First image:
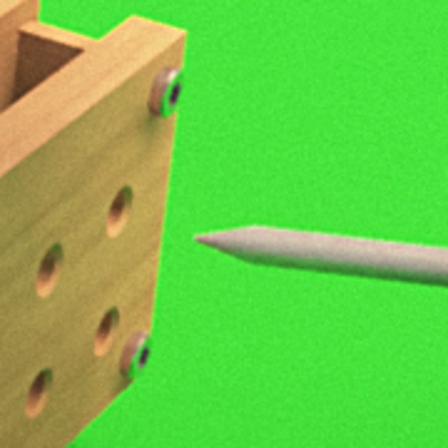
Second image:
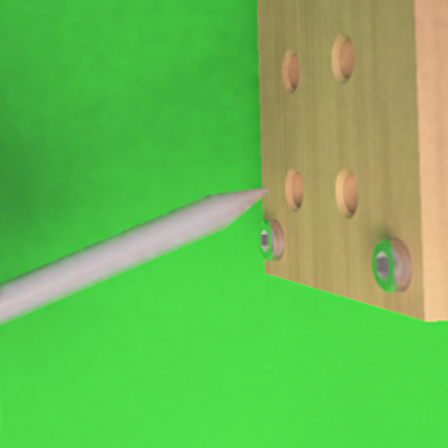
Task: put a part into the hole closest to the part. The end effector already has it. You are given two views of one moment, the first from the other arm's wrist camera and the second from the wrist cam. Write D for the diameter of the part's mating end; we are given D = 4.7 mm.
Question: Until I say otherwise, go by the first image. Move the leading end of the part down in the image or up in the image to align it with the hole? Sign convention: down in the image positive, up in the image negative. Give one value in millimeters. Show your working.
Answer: Tip at (194, 238), hole at (119, 211)
Gap along the axis ≈ 10.5 mm
Pushed straight in, it lands at (117, 212)
Its miss has a component of 2.5 px down in the image
Scale that way ≈ 8.37 px/mm
Offset = 2.5 / 8.37 = 0.3 mm
Answer: -0.3
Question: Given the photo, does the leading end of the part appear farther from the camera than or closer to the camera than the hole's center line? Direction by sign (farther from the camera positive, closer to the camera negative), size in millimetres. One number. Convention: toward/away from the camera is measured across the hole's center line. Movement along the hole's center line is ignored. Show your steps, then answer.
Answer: The first image: tip at (194, 238), hole at (119, 211)
The second image: tip at (266, 190), hole at (346, 193)
Let g be the gap along the axis, d the offset away from the first image's camera, and s the offset downward in the first image
s ≈ 0.3 mm
In the first image it looks 9.5 mm out along the axis: 0.93 g + 0.37 d = 9.5
In the second image it looks -0.6 mm across the axis (down is positive): 0.83 d - 0.56 s = -0.6
Solving: g = 10.4 mm, d = -0.5 mm
Answer: -0.5
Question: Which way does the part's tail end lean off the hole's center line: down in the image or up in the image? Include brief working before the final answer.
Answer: Tip at (194, 238)
20 mm back along its center line: (362, 258)
If it were straight, that would be at (347, 289)
The difference has a component of 34.6 px up in the image
At about 8.65 px/mm, that's 34.6 / 8.65 = 4.0 mm
Its tail end leans asin(4.0 / 20) = 12° that way, so its tip points down in the image
Answer: up
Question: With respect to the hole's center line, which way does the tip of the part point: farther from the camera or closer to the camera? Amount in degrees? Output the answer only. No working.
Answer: closer, 18 degrees
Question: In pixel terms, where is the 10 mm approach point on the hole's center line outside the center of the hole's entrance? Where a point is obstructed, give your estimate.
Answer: (193, 235)
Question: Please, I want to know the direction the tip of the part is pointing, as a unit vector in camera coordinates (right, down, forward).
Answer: [-0.98, -0.14, 0.14]
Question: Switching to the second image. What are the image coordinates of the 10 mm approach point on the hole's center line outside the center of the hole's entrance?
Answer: (270, 195)
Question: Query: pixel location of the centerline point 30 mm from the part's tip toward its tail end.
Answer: (50, 282)
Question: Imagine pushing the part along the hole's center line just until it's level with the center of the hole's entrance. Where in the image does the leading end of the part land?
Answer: (346, 188)
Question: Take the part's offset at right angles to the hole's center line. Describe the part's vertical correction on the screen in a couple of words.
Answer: Move it down
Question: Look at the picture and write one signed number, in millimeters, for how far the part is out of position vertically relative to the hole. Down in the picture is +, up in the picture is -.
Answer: -0.6 mm
